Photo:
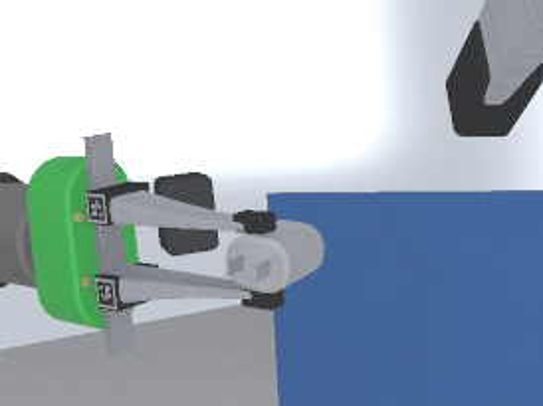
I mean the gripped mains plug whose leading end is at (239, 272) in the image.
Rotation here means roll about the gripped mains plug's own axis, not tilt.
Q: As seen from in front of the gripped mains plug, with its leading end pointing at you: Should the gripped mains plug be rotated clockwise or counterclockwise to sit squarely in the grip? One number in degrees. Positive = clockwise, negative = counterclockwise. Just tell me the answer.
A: -9
